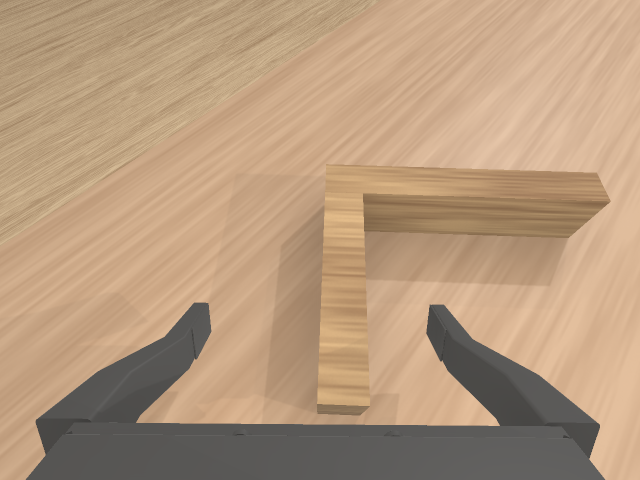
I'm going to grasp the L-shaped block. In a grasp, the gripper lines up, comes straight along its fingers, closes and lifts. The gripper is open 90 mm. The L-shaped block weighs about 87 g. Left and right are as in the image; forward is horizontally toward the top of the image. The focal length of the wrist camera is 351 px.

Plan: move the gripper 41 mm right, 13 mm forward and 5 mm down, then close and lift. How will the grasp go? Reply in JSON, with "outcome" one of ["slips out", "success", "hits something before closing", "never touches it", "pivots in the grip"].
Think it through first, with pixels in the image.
Open fingertips: (309, 293) and (511, 295)
Their height above the table: 22 mm
Way in: clear.
The fingers overlap it by 26 mm from their tips.
Width at the pads: 21 mm
Once gripped, the pads press on it head-on.
Weight: about 87 g
Center of mass: (411, 237)
The pads can hold that.
Answer: {"outcome": "success"}

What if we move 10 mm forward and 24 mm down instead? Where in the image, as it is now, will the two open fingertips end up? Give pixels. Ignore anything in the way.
(226, 314) and (411, 315)

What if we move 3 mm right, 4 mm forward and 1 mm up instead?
(217, 308) and (434, 309)
